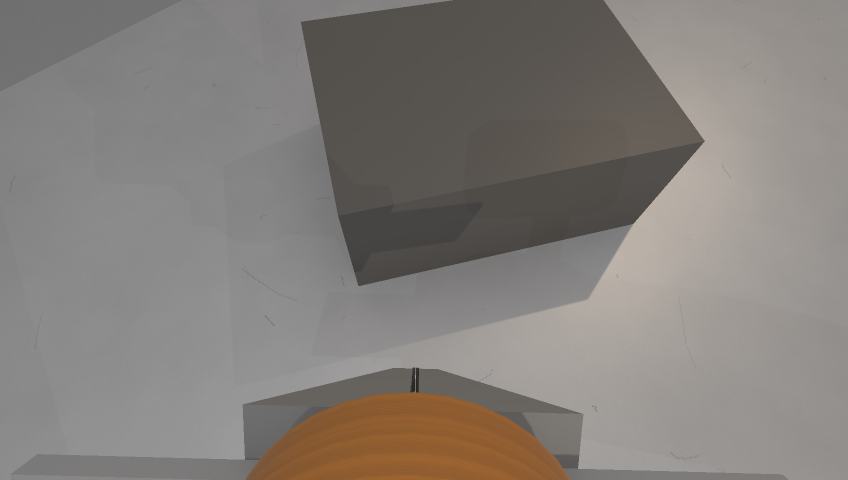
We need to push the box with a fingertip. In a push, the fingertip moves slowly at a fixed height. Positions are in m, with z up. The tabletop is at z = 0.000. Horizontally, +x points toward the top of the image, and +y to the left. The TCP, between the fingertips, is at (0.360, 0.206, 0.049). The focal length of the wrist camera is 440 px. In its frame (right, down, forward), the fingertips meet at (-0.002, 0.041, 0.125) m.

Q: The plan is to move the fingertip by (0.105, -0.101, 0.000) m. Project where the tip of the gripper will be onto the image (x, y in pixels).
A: (669, 115)

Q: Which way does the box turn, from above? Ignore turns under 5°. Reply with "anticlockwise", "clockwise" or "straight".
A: anticlockwise

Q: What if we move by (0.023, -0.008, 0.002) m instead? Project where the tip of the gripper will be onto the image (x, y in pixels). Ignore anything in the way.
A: (441, 304)

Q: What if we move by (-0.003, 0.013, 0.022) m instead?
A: (358, 376)

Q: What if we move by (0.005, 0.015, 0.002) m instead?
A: (365, 362)

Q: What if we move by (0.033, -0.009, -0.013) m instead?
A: (441, 293)

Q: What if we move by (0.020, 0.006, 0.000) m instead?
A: (394, 315)

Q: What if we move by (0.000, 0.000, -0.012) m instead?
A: (415, 390)
